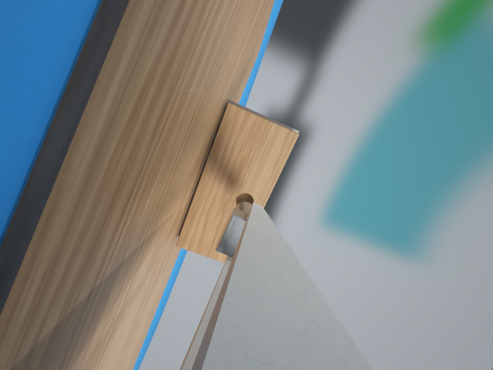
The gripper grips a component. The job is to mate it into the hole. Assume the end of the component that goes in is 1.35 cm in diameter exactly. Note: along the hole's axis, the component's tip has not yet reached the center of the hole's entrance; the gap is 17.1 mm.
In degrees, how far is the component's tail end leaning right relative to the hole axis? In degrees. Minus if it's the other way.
0

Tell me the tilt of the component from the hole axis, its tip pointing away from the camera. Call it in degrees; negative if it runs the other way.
3

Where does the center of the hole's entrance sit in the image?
(244, 201)

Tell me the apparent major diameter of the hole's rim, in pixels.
18 px

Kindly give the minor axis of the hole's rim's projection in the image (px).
17 px

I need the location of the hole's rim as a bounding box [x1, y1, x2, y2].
[235, 193, 253, 209]

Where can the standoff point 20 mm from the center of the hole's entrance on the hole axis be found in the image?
(244, 212)

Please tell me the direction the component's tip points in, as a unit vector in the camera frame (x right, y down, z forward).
[0.00, -0.26, 0.97]

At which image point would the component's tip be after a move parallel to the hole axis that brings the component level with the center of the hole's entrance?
(244, 201)

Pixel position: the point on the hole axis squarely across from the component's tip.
(244, 211)
